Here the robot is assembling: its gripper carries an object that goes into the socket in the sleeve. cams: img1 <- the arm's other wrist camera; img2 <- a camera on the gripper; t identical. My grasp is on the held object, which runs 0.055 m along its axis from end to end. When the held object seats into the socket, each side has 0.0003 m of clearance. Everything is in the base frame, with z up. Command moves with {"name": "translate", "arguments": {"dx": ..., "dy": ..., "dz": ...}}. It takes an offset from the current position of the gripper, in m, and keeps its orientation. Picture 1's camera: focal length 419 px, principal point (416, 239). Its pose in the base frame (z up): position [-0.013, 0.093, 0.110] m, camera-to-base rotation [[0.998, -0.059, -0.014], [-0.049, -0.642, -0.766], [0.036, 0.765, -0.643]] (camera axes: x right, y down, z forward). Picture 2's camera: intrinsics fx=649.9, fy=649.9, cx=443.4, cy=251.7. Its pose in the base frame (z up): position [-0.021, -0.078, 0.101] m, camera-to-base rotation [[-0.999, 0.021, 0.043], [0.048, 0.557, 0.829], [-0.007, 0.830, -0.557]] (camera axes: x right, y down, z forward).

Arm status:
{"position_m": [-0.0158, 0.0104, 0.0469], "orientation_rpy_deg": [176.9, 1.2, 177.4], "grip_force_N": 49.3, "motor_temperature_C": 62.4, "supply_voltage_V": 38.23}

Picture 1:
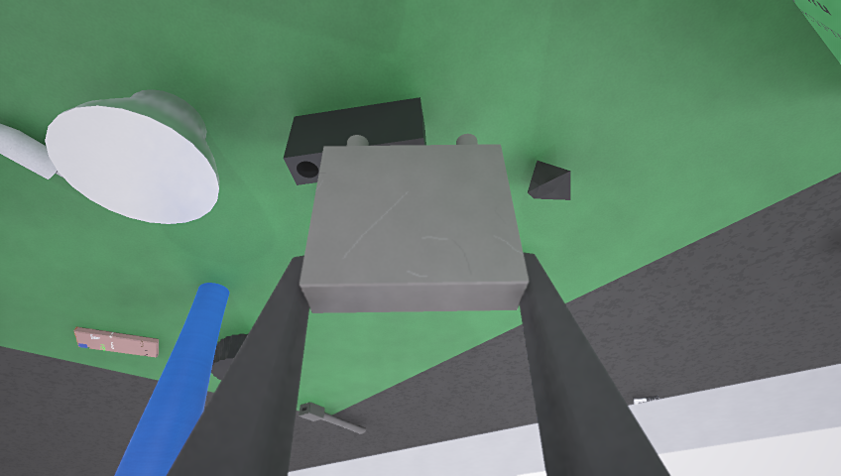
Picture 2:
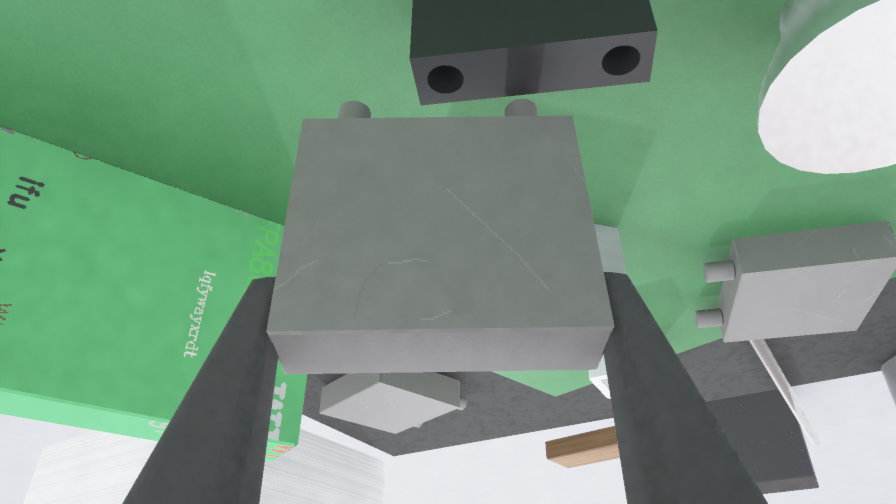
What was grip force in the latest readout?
49.3 N
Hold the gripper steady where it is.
{"name": "translate", "arguments": {"dx": 0.0000, "dy": 0.0000, "dz": 0.0000}}
